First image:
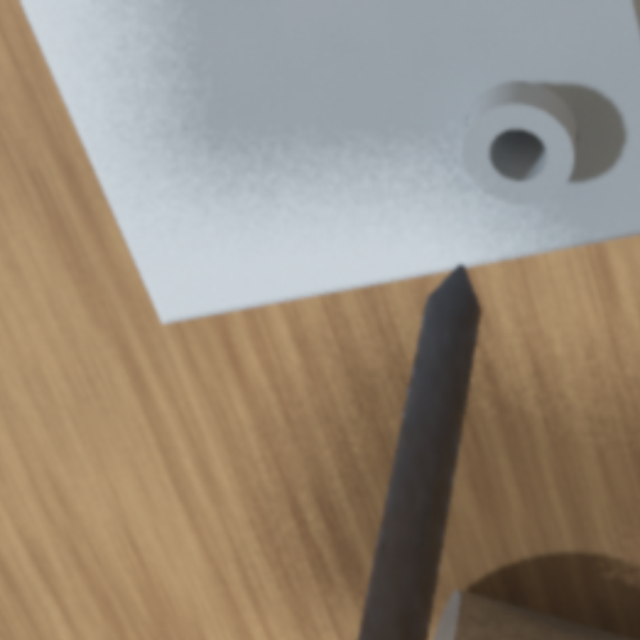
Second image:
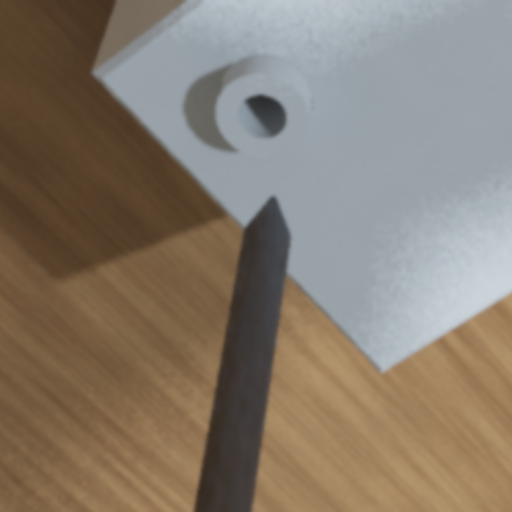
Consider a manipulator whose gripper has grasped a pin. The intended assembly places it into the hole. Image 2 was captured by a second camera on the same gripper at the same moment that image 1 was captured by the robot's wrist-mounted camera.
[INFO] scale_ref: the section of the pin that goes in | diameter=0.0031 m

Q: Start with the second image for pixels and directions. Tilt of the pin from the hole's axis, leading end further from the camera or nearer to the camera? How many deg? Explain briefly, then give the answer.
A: If it were straight, the pin would be seen about 32° from end-on
It's seen about 32° from end-on
Its back end leans 32 - 32 = 0°
=> 0°
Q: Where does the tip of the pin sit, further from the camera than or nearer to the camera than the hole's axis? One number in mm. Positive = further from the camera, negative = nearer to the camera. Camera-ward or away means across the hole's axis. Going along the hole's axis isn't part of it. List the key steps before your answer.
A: The second image: leading end at (273, 198), hole at (262, 116)
The first image: leading end at (461, 266), hole at (518, 155)
Let g be the gap along the axis, d the offset away from the second image's camera, and s the offset to the right in the second image
s ≈ 1.8 mm
In the second image it looks 5.1 mm out along the axis: 0.49 g + 0.87 d - 0.01 s = 5.1
In the first image it looks 6.6 mm out along the axis: 0.48 g - 0.78 d - 0.4 s = 6.6
Solving: g = 13.0 mm, d = -1.4 mm
=> -1.4
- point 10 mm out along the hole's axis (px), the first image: (505, 239)
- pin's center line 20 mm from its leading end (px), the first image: (423, 473)
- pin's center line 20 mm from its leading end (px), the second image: (244, 378)
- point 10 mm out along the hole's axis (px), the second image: (248, 188)
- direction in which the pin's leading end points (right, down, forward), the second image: [-0.01, -0.67, 0.74]
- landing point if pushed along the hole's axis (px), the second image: (290, 104)
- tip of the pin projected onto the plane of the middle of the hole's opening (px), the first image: (480, 155)
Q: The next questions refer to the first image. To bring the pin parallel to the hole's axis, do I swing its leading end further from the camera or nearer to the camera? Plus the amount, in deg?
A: 1° nearer
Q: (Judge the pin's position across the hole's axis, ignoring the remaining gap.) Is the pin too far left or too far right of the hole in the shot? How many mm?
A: Left, 2.2 mm
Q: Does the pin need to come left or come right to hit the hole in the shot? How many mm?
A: Right, 2.2 mm
